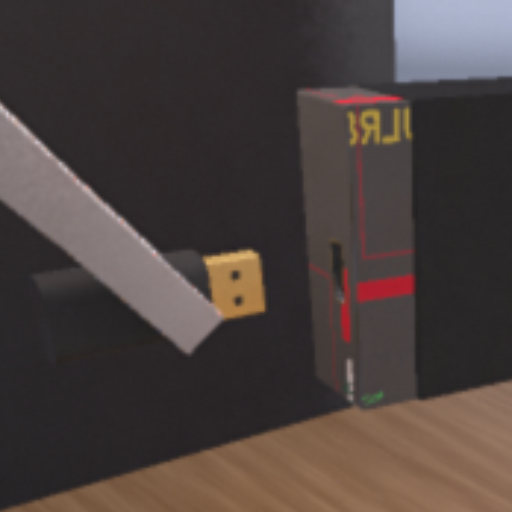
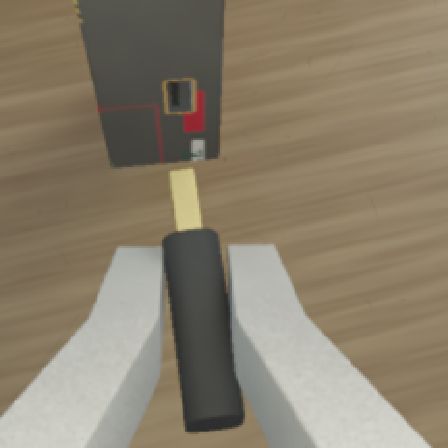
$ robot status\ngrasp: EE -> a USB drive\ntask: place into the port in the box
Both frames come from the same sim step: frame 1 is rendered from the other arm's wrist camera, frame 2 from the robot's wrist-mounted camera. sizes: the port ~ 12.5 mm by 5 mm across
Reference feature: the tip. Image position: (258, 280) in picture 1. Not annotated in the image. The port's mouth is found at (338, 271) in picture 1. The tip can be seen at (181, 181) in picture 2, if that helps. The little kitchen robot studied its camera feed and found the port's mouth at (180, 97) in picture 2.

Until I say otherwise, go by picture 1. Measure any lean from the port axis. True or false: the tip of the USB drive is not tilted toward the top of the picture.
False
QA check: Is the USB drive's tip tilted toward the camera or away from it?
The tip is tilted 2° away from the camera.
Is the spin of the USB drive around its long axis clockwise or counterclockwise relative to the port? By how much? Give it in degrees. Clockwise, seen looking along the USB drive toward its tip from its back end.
0°
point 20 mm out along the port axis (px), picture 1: (250, 284)
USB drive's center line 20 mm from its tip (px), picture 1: (164, 297)
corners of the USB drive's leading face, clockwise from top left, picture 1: (250, 249), (259, 254), (265, 311), (256, 305)
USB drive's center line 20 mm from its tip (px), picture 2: (196, 286)
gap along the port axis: 17.7 mm
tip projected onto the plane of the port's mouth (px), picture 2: (173, 97)
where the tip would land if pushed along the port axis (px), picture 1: (335, 269)
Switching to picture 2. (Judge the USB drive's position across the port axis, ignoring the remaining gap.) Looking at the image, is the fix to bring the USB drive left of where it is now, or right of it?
The fix is to bring it right.
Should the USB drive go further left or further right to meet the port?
right
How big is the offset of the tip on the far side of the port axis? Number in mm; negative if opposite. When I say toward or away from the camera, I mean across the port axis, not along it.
-0.2
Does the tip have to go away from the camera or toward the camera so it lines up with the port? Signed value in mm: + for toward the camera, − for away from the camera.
-0.2
